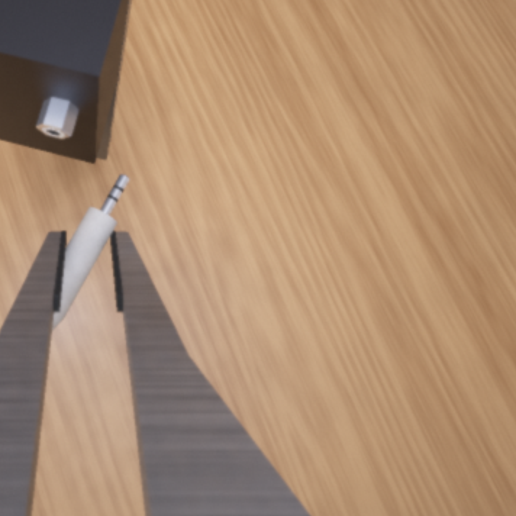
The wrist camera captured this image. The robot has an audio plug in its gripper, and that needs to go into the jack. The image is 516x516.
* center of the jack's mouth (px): (53, 132)
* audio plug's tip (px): (125, 176)
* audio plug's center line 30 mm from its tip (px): (76, 262)
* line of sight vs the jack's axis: 73°
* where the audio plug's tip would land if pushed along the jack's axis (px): (127, 169)
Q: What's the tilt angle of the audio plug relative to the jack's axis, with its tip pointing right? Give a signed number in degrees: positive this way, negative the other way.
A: 15
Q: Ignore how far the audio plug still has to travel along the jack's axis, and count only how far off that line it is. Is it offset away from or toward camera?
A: Away
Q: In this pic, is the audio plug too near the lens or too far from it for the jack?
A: Too far
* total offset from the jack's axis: 28.8 mm
